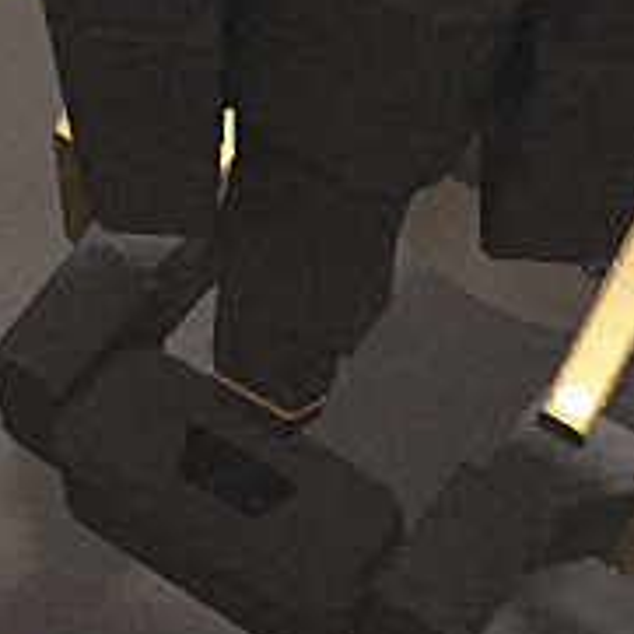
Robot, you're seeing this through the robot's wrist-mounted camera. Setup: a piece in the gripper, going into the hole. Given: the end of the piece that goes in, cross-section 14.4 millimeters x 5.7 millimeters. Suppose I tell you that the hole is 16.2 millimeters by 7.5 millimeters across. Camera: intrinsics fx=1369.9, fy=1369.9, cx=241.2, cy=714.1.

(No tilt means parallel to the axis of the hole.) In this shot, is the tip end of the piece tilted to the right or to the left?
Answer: It's tilted to the left.

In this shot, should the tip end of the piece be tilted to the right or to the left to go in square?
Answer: It should be tilted to the right.

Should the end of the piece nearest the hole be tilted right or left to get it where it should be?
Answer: right

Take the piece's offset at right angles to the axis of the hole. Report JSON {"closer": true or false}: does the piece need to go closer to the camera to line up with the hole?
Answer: {"closer": true}

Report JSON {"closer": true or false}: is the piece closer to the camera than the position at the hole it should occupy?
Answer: {"closer": false}

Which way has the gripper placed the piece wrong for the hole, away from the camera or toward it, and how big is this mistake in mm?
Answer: Away from the camera, 3 mm.

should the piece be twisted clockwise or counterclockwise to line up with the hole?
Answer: clockwise

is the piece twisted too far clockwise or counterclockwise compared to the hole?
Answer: counterclockwise

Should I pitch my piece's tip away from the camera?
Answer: Yes.

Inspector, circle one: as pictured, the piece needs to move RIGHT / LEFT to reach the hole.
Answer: Left
